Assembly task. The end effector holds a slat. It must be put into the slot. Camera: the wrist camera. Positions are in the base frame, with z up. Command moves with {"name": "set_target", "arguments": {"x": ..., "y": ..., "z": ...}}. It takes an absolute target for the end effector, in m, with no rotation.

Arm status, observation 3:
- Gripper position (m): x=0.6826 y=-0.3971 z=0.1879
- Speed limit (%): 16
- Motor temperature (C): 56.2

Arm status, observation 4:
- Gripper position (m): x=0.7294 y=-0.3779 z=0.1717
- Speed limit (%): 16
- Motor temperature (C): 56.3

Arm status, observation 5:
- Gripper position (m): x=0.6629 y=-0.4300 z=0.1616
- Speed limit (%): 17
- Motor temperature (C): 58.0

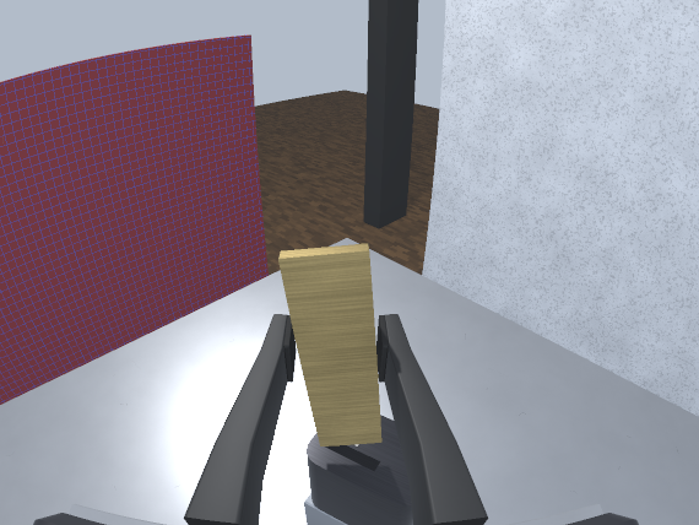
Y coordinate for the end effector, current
-0.4300
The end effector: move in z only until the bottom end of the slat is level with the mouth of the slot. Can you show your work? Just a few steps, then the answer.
Now at x=0.6629 y=-0.4300 z=0.1616
Move by x=0.0000 y=0.0000 z=-0.0113
x: 0.6629 + 0.0000 = 0.6629
y: -0.4300 + 0.0000 = -0.4300
z: 0.1616 - 0.0113 = 0.1503
Answer: {"name": "set_target", "arguments": {"x": 0.6629, "y": -0.4300, "z": 0.1503}}
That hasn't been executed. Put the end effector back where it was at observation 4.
{"name": "set_target", "arguments": {"x": 0.7294, "y": -0.3779, "z": 0.1717}}
